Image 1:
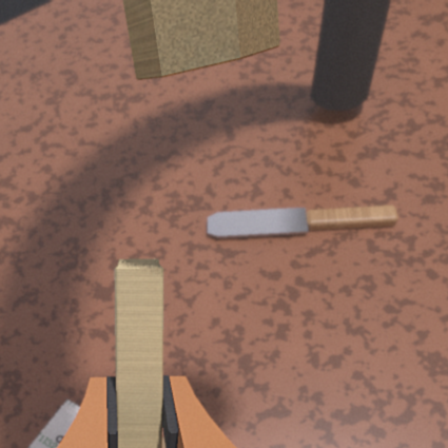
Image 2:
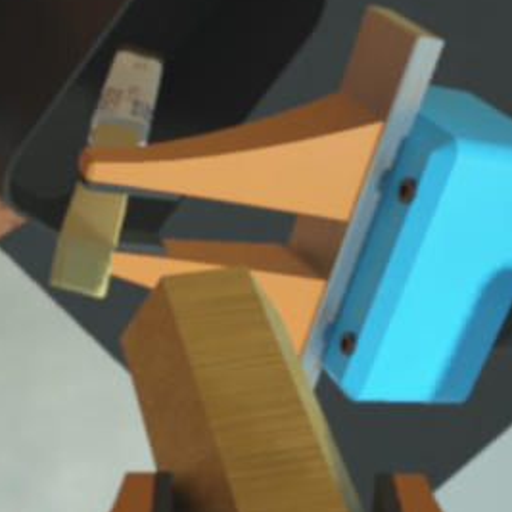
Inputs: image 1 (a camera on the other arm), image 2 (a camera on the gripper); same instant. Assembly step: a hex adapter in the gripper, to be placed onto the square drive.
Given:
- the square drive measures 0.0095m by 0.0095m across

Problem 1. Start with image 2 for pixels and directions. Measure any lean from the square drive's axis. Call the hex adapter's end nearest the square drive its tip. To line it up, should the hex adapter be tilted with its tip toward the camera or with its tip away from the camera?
Tilt it 14° with its tip away from the camera.
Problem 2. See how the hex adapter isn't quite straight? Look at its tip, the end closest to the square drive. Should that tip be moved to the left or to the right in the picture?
Right
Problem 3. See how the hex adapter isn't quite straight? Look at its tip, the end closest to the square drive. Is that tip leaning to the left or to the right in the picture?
Left
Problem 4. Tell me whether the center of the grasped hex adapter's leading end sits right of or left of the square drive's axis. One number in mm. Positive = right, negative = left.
19.4
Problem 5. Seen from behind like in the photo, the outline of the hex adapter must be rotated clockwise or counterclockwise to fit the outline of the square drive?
clockwise
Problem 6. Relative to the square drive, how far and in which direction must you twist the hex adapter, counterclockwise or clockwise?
Twist it 15° clockwise.
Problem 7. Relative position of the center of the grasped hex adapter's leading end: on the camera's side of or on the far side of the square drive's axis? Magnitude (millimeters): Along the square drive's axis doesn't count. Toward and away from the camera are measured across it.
8.4 mm to the camera's side
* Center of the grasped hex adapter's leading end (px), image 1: (205, 64)
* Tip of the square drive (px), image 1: (138, 259)
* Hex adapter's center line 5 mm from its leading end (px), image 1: (201, 29)
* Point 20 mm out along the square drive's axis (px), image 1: (137, 155)
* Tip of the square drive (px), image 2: (80, 270)
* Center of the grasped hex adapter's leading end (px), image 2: (201, 325)
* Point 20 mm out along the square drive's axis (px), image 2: (65, 322)
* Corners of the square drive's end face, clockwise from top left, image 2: (62, 243), (108, 255), (98, 297), (53, 285)
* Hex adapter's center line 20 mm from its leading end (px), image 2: (236, 428)
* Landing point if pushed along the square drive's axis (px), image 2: (204, 244)
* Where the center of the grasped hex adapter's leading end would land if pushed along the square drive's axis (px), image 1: (202, 256)
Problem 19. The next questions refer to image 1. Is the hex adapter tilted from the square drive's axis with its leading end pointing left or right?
Right
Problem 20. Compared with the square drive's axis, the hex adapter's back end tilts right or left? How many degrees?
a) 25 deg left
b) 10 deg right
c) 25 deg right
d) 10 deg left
d
